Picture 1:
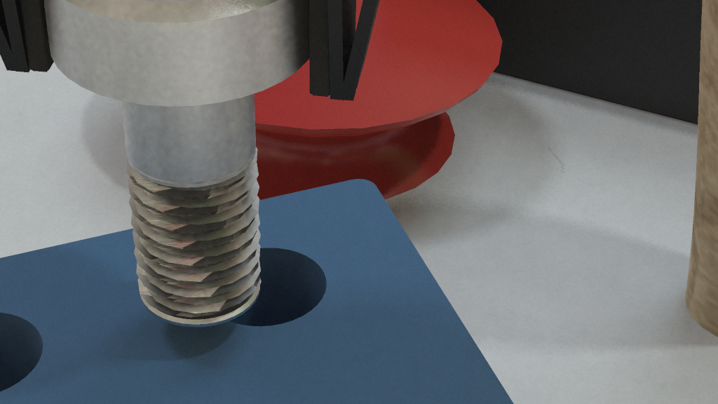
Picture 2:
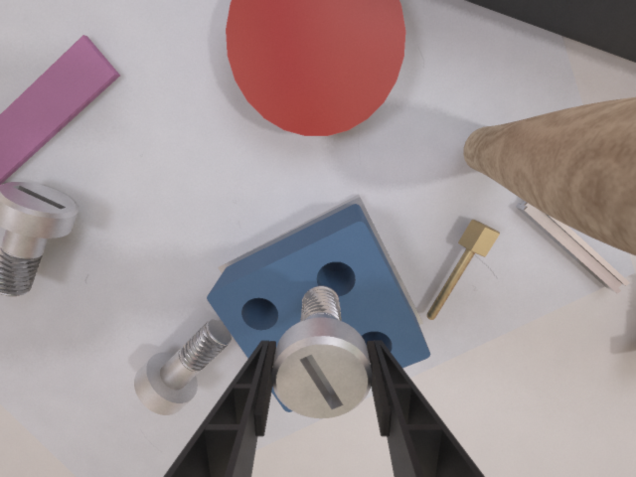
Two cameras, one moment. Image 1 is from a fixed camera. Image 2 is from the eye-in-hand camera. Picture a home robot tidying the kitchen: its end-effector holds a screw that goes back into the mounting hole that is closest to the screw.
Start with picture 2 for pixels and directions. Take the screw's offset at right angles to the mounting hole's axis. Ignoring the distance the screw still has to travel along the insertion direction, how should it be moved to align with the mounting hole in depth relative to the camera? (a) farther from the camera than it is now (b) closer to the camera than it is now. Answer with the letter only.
b

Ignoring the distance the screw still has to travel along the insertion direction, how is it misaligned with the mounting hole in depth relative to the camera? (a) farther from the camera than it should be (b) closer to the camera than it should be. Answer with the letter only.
a

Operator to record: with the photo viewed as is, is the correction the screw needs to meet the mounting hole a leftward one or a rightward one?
Rightward

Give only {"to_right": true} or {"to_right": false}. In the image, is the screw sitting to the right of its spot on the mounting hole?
{"to_right": false}

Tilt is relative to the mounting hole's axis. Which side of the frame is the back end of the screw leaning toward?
Right
